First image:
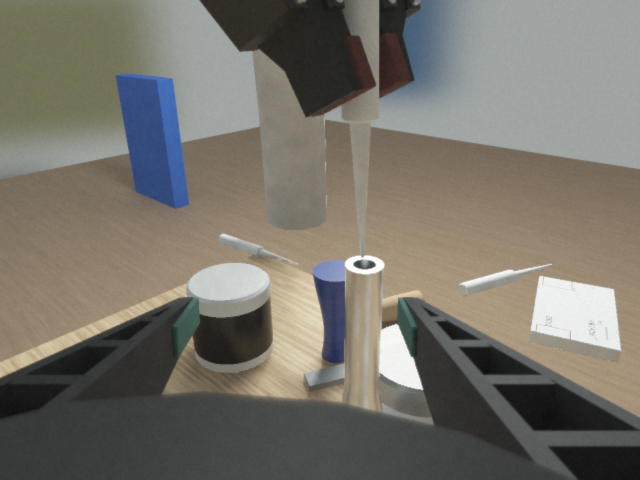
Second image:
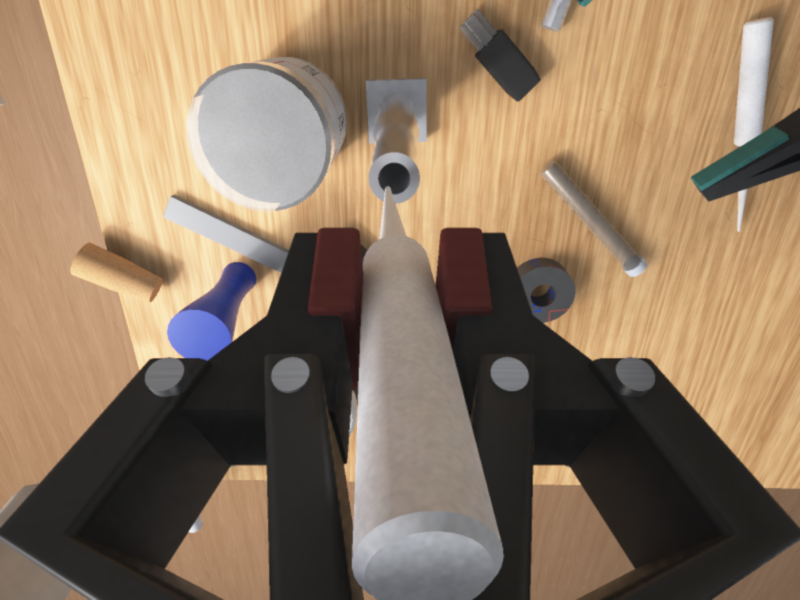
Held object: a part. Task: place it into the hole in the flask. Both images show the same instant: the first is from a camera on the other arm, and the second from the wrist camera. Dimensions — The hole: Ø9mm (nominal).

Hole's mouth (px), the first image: [364, 264]
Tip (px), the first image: [362, 257]
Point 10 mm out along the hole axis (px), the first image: [365, 239]
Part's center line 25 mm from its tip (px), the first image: [361, 195]
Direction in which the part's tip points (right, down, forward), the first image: [0.05, 0.90, 0.44]
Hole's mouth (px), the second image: [394, 178]
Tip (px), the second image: [387, 188]
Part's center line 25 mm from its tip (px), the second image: [390, 217]
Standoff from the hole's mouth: 1.5 mm
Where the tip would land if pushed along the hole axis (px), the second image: [387, 187]
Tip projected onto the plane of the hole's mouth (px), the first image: [362, 260]
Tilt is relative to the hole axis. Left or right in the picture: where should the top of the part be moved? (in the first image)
Right
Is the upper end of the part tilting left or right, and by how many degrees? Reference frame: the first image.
Left, 2 degrees
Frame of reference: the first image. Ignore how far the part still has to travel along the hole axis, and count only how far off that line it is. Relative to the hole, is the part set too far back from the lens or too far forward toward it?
Too far back from the lens, 2.9 mm.
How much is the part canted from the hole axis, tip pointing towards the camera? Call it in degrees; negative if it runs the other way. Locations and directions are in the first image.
-2
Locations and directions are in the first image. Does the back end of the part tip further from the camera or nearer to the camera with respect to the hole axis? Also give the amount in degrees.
Nearer, 2°
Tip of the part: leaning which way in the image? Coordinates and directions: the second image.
Left
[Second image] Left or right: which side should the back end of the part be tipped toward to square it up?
Left
